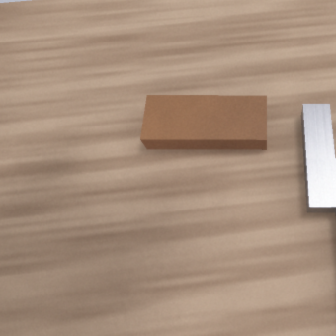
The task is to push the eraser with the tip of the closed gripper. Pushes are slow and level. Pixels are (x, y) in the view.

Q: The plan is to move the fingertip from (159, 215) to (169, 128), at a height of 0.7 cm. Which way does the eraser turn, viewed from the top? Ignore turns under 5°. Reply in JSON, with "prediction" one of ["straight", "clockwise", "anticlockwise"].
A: {"prediction": "clockwise"}
